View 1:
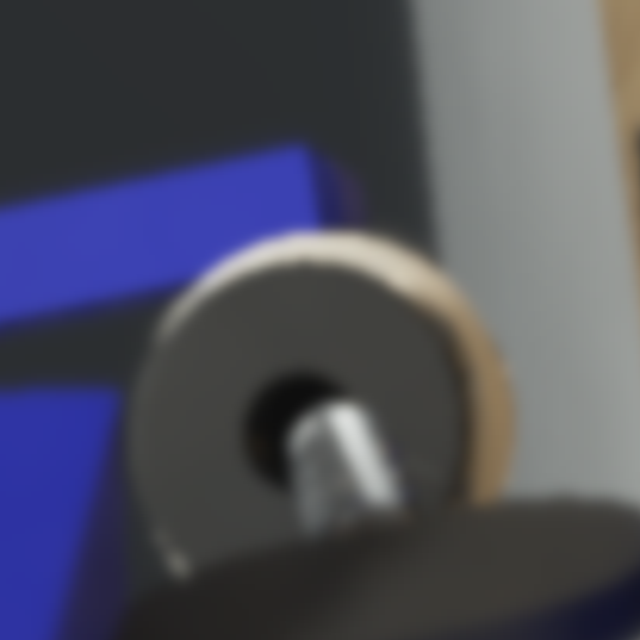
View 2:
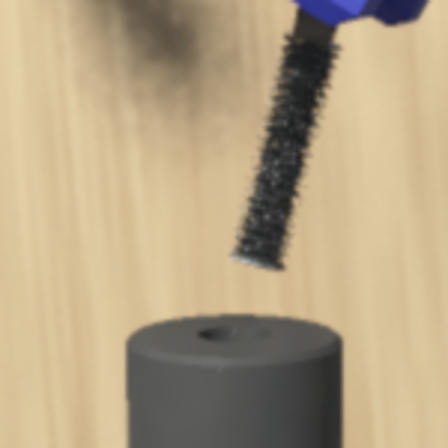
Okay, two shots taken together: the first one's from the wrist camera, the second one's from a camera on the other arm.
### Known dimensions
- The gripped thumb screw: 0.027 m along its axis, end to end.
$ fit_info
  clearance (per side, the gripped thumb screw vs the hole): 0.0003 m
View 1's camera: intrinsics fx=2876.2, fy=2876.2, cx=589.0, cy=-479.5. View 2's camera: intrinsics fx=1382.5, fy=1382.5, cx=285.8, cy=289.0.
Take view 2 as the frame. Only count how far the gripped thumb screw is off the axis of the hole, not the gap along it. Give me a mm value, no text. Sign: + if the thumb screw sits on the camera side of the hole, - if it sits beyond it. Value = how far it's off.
-2

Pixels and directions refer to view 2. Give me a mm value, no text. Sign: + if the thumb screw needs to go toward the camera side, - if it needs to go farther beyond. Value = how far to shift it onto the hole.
2

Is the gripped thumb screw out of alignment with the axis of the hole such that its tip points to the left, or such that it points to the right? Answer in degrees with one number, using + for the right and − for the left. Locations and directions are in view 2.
-14

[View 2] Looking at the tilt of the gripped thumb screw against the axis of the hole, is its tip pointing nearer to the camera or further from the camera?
Nearer

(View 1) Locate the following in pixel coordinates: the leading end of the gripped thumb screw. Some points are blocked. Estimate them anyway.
(342, 456)

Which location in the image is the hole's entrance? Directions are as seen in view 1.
(299, 431)

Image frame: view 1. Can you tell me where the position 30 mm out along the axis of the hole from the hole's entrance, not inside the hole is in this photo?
(220, 439)

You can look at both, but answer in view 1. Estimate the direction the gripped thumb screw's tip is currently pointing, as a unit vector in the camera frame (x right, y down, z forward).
[-0.16, 0.07, 0.98]

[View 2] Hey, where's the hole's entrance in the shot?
(234, 334)

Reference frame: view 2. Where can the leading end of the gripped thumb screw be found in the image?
(255, 264)

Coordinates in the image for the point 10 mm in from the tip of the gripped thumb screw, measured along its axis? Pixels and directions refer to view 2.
(295, 111)

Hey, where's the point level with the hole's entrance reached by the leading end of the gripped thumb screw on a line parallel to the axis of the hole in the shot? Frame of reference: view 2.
(255, 328)

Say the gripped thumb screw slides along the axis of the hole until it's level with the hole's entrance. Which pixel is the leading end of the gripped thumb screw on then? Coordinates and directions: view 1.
(349, 454)

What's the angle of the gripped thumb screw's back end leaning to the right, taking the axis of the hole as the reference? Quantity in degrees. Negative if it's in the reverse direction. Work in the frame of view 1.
8

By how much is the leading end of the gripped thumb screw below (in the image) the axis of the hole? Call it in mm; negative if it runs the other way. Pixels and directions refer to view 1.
1

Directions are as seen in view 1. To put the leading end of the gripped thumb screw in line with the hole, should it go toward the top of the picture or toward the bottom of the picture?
Up
